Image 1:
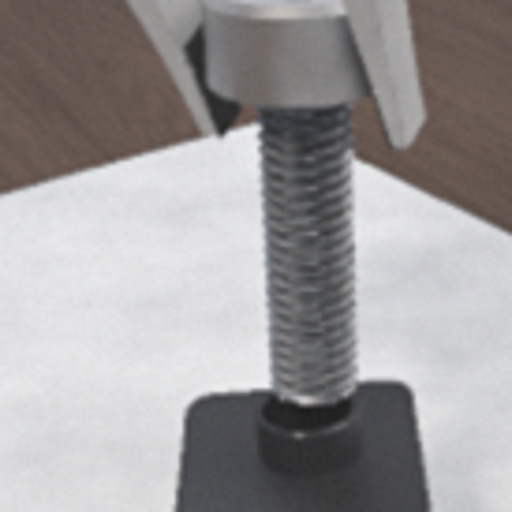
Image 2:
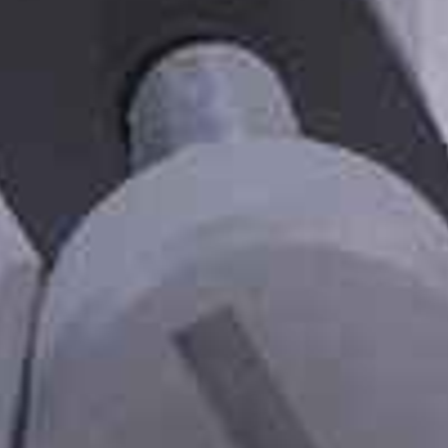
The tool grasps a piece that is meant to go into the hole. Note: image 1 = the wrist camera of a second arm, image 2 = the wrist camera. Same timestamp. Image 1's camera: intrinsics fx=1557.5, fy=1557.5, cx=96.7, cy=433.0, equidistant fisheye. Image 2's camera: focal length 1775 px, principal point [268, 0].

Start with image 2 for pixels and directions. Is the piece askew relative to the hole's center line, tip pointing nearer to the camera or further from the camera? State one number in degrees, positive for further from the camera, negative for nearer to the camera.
0

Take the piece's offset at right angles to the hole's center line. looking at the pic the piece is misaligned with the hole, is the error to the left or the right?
to the right

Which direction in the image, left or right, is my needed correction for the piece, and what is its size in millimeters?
Left, 1.6 mm
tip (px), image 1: [314, 383]
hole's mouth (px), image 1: [306, 407]
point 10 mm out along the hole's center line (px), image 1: [303, 367]
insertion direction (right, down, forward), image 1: [0.15, 0.86, 0.48]
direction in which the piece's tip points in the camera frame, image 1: [0.10, 0.85, 0.51]
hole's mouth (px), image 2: [197, 114]
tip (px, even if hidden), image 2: [210, 117]
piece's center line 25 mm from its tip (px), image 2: [224, 181]
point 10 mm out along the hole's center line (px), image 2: [196, 138]
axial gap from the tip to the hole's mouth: 5.7 mm
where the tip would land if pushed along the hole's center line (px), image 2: [210, 104]
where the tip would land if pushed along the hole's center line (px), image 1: [316, 406]
